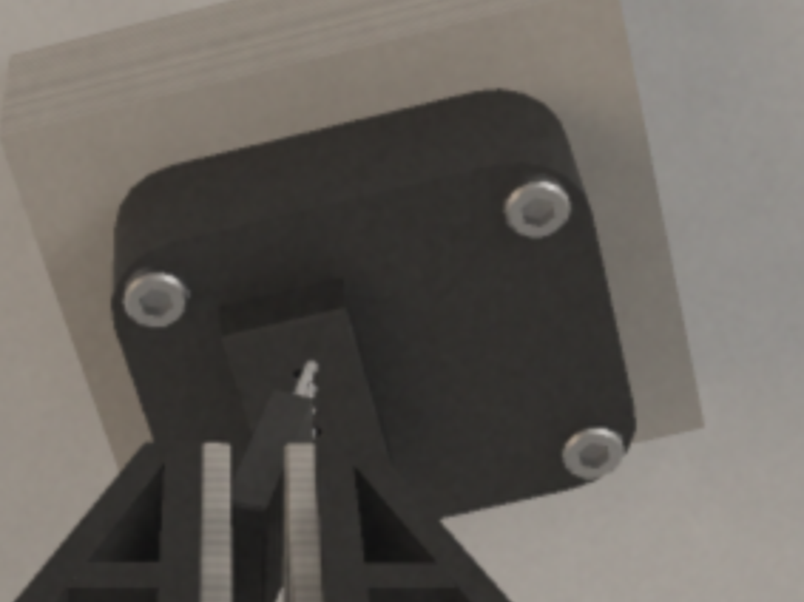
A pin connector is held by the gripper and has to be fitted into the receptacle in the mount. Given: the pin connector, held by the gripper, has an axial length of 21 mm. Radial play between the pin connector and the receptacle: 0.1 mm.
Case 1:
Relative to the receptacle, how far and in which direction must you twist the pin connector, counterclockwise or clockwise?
Twist it 15° counterclockwise.
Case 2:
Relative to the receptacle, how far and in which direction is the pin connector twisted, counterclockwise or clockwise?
It's twisted 15° clockwise.
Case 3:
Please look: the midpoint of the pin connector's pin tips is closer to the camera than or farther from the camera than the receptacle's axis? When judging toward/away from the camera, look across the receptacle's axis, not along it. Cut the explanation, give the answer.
closer
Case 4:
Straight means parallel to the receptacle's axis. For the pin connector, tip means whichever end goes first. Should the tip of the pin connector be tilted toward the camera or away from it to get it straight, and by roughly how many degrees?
Away from the camera, 2°
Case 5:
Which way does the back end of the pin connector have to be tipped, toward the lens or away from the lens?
Toward the lens
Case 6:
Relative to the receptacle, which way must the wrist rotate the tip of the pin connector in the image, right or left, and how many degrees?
Left, 18 degrees
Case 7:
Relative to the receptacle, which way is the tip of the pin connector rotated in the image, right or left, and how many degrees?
Right, 18 degrees
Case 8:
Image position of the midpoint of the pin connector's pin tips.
[310, 410]
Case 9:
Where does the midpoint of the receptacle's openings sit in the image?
[310, 414]
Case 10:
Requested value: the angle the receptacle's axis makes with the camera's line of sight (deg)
36°
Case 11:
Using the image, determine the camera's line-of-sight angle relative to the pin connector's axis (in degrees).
41°
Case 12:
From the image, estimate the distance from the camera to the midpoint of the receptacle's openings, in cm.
23.6 cm
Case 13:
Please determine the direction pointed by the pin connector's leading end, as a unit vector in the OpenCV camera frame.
[0.28, -0.51, 0.82]
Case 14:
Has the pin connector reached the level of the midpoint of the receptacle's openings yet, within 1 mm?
no
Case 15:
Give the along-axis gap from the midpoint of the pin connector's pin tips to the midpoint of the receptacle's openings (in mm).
25.5 mm
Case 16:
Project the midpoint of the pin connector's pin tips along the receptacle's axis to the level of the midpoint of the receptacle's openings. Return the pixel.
[296, 262]
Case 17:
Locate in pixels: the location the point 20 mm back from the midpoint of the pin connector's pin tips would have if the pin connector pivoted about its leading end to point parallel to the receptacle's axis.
[324, 551]
